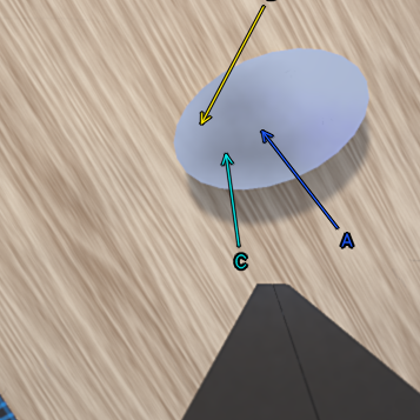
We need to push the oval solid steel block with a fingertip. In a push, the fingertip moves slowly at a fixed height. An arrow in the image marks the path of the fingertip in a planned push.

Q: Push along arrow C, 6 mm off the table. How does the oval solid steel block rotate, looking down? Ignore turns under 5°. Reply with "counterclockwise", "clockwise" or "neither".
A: clockwise
